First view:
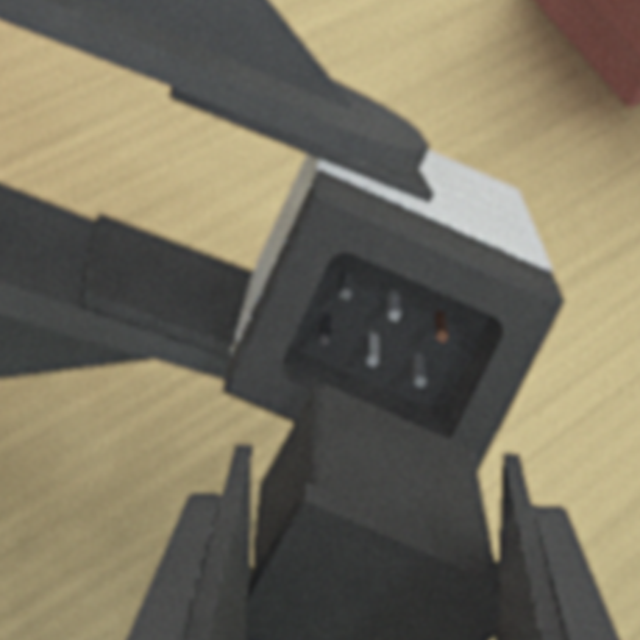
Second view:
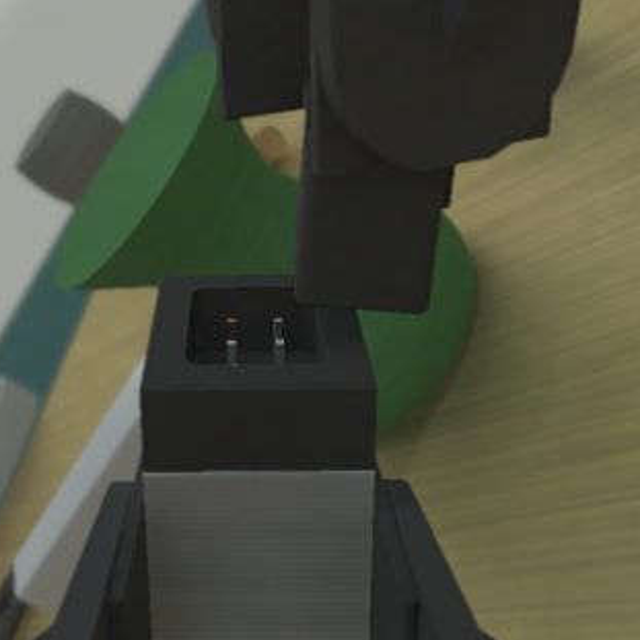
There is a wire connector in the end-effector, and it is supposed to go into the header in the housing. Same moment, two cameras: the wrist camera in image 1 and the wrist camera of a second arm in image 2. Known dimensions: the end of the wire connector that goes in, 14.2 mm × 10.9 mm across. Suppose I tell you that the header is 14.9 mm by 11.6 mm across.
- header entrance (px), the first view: (391, 349)
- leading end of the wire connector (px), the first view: (366, 471)
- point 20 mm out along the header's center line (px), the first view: (396, 468)
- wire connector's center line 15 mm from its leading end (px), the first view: (372, 598)
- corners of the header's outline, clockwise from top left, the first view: (335, 246), (509, 323), (446, 449), (275, 375)
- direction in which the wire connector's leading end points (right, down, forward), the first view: [-0.01, -0.28, 0.96]
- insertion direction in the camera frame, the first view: [0.02, -0.18, 0.98]
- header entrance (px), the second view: (255, 322)
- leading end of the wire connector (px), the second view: (356, 281)
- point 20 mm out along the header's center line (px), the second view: (252, 95)
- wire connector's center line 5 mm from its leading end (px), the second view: (361, 226)
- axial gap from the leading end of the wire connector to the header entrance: 2.9 mm
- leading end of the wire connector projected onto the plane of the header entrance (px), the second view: (355, 311)
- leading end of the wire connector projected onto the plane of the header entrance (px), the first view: (367, 454)
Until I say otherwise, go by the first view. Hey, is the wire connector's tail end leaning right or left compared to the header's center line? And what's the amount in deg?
right, 2 degrees
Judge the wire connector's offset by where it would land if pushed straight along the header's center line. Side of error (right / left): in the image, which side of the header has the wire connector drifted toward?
Left
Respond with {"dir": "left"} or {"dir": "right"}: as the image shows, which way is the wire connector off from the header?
{"dir": "left"}
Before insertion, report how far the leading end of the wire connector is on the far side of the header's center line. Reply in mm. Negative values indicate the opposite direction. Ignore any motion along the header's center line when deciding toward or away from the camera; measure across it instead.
8.8
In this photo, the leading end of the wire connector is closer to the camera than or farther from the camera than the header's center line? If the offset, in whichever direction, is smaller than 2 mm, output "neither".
farther
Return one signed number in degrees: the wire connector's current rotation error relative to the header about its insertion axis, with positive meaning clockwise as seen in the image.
3
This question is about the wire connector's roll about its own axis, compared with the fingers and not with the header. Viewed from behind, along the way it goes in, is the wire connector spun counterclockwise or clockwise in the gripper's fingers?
clockwise
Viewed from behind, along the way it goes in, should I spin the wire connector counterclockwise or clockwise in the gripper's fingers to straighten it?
counterclockwise
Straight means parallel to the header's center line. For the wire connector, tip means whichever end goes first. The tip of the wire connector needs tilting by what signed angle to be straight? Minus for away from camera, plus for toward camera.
-6°
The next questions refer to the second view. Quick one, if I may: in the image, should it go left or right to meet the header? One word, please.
left
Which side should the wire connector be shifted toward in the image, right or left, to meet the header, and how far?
Left, 8.7 mm
